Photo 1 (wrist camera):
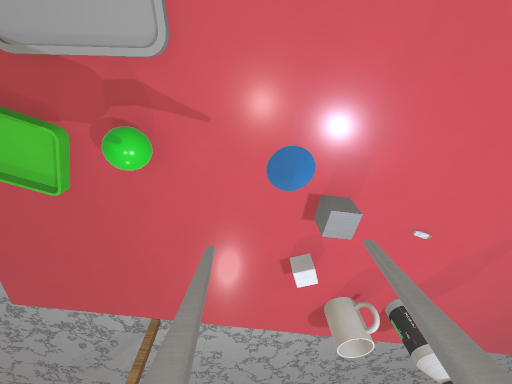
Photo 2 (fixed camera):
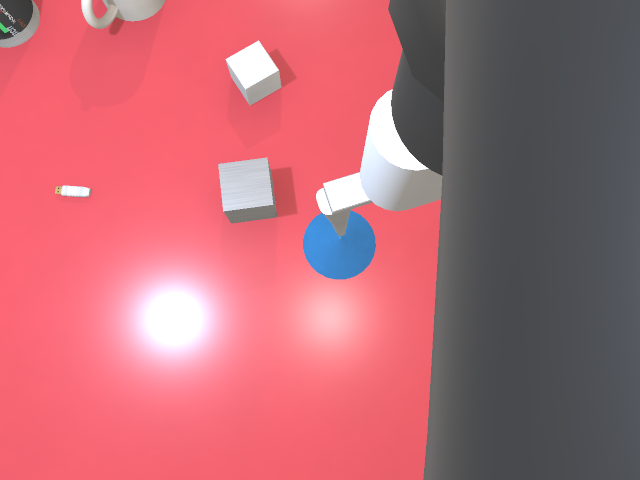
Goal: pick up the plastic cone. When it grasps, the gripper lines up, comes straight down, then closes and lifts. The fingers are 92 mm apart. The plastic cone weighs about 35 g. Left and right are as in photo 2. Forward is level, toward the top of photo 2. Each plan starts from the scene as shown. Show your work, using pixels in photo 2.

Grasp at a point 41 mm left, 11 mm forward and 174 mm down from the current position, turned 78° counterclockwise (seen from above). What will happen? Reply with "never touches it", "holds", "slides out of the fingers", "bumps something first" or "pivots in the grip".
Open fingertips: (335, 201) and (346, 294)
Their height above the table: 17 mm
Way in: clear.
The fingers overlap it by 10 mm from their tips.
They meet a corner or a slope.
That's too steep for friction to hold.
Answer: slides out of the fingers

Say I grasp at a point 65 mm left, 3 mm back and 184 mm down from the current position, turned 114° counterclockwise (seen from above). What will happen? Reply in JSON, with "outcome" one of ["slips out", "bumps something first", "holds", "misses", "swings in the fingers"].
Open fingertips: (283, 229) and (347, 298)
Their height above the table: 7 mm
Way in: clear.
Between the pads: nothing. They close 2 mm short of it.
Answer: {"outcome": "misses"}
